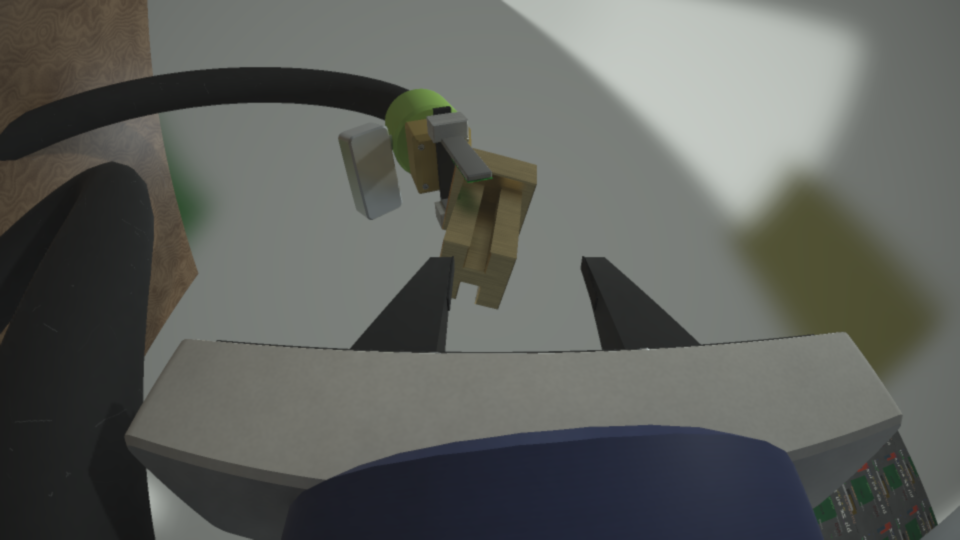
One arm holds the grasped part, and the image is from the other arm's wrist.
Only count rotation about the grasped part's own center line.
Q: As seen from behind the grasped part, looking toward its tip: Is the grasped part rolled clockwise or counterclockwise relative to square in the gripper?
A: counterclockwise
